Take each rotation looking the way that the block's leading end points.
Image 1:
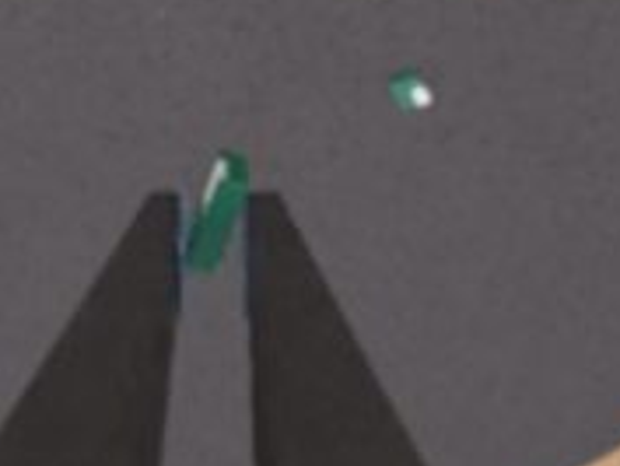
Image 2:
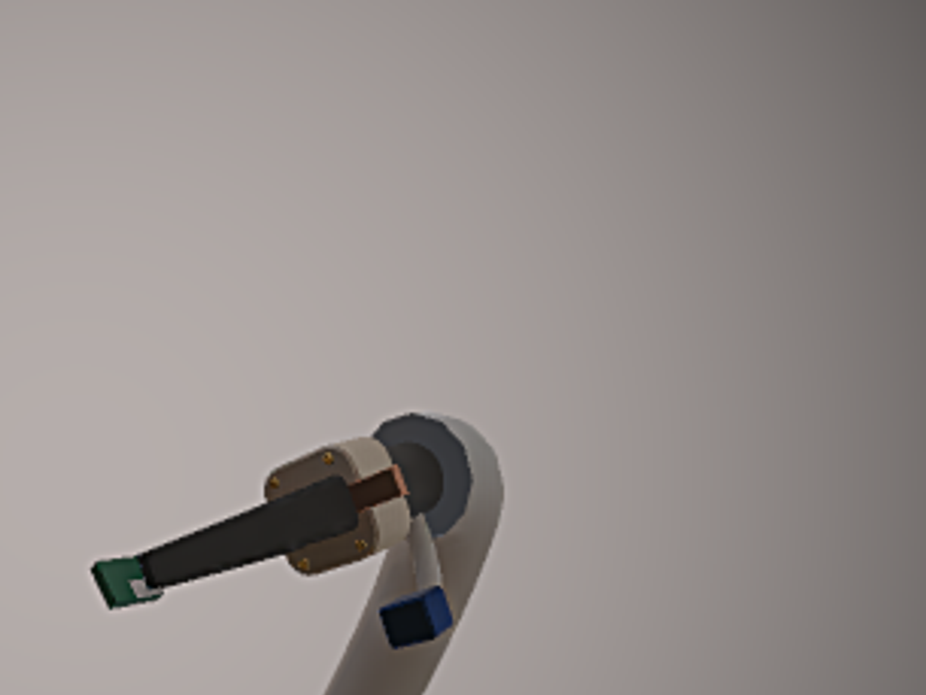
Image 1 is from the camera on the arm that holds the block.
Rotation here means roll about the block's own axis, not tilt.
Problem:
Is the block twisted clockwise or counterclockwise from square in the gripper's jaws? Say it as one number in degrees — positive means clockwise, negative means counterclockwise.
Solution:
+19.7
